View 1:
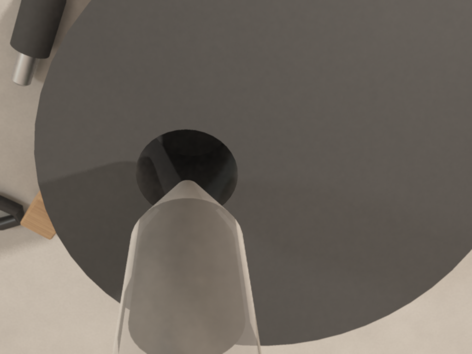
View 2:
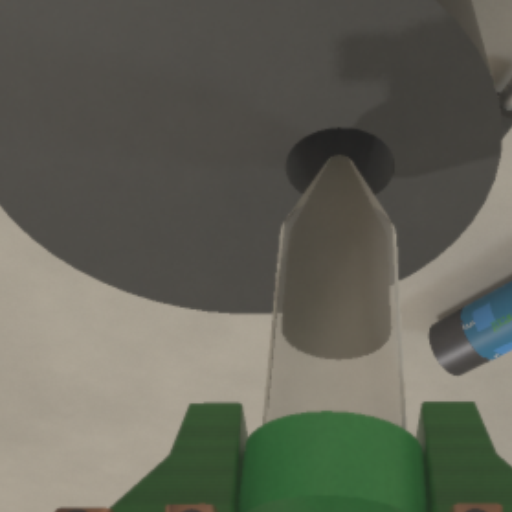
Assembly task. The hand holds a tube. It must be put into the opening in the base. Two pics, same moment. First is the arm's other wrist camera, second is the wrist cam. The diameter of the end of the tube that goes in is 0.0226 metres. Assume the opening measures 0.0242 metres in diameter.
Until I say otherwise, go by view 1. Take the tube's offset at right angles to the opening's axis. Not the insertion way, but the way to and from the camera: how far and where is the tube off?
3 mm too far from the camera

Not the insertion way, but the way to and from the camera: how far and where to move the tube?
3 mm closer to the camera

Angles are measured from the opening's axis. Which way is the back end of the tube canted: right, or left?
It's canted right.

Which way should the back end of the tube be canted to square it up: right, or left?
It should be canted left.
